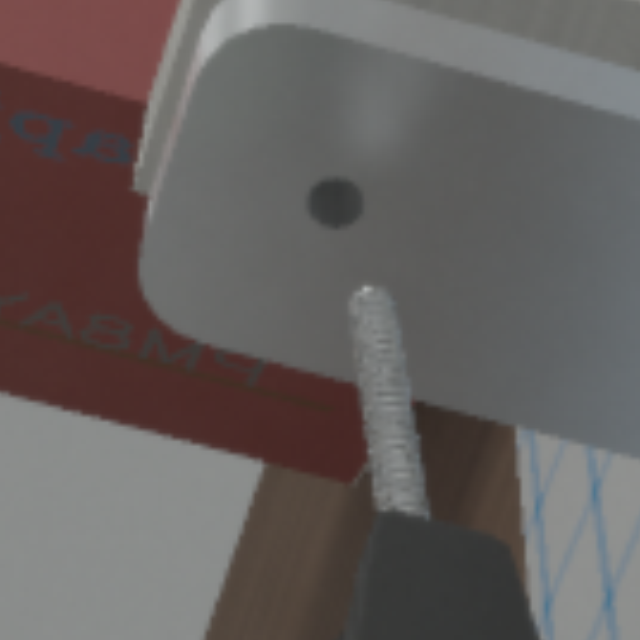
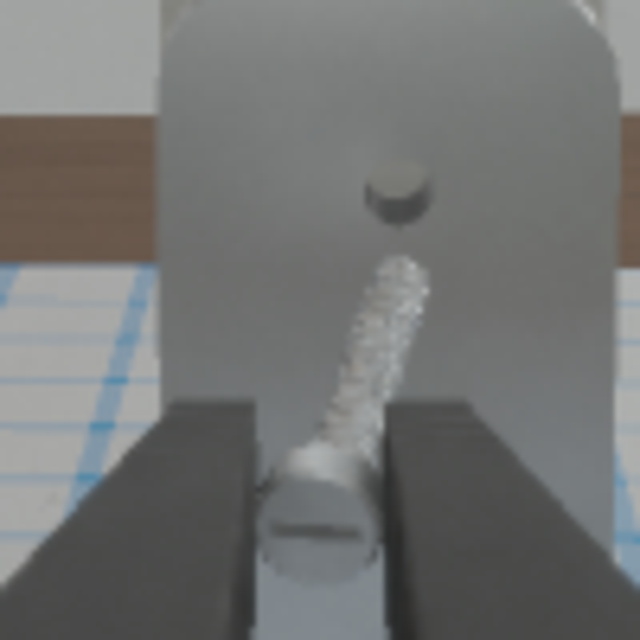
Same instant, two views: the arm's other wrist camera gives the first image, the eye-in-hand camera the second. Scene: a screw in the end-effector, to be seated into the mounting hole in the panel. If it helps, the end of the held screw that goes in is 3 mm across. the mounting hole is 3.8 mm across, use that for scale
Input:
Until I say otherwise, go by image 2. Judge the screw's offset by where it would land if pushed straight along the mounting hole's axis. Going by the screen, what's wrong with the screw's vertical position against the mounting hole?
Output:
It's low

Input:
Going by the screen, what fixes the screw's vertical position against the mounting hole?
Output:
Bring it higher

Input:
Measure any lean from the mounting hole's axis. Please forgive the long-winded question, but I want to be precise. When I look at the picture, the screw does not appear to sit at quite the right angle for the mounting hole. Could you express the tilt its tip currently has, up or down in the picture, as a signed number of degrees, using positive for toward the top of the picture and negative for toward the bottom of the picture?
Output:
+10°

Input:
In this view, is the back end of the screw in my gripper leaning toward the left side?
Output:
Yes

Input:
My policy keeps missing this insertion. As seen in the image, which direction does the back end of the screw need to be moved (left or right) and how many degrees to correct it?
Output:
Right, 9 degrees
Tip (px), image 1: (371, 303)
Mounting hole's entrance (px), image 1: (335, 203)
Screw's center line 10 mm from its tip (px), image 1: (390, 432)
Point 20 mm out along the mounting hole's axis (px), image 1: (329, 393)
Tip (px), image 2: (399, 283)
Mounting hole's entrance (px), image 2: (398, 191)
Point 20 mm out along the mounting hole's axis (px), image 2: (409, 283)
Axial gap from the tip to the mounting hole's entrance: 0.0099 m
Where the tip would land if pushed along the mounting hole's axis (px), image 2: (395, 237)
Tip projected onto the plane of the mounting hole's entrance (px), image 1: (371, 215)

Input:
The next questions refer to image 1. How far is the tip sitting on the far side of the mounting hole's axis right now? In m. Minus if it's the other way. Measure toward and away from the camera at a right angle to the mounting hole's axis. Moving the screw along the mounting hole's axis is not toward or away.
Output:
0.0009

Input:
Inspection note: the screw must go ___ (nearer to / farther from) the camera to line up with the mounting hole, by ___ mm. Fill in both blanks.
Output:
Nearer to, 0.9 mm

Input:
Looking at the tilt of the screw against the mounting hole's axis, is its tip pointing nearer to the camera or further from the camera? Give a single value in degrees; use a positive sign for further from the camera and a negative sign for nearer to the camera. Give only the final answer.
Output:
-12

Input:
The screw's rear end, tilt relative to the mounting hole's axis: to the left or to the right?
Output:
Right
